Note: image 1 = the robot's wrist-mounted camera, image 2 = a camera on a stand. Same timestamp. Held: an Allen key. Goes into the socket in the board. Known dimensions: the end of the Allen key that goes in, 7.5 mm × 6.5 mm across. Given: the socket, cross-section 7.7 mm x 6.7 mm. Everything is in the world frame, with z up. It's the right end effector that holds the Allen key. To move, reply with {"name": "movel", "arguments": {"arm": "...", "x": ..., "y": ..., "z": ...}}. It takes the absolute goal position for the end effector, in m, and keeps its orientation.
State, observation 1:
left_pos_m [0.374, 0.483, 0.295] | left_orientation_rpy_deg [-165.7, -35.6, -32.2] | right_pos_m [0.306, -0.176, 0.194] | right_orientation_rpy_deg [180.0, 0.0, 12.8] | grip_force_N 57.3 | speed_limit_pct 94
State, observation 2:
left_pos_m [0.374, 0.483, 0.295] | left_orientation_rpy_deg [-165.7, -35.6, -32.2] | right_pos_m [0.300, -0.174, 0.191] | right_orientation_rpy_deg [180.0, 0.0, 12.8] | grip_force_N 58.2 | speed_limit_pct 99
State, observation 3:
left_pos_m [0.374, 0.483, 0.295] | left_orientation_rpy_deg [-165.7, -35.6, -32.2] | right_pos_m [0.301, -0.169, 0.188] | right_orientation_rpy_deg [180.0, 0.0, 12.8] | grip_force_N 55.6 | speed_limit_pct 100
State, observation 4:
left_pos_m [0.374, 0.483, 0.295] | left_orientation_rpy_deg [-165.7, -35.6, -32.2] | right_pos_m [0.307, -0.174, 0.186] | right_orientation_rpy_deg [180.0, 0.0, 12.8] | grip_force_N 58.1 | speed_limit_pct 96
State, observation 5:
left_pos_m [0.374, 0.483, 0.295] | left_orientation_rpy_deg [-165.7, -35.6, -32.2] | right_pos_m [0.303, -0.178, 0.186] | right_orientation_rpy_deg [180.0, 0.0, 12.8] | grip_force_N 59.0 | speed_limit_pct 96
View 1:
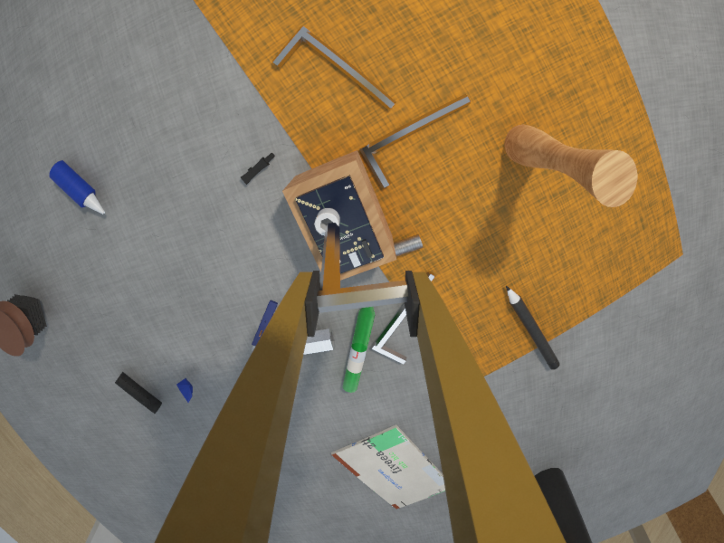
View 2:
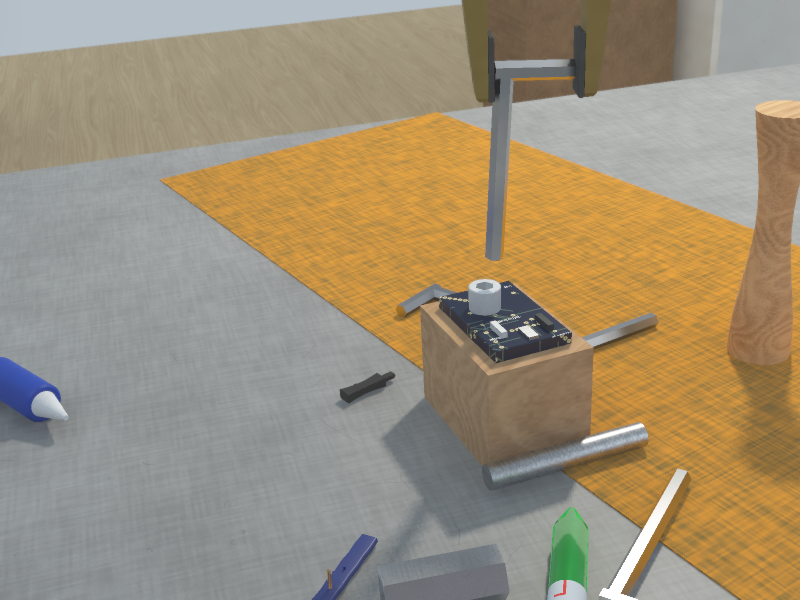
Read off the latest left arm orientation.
[-165.7, -35.6, -32.2]
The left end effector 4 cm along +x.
{"name": "movel", "arguments": {"arm": "left", "x": 0.414, "y": 0.483, "z": 0.295}}
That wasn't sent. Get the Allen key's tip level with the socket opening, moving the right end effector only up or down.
{"name": "movel", "arguments": {"arm": "right", "x": 0.303, "y": -0.178, "z": 0.175}}
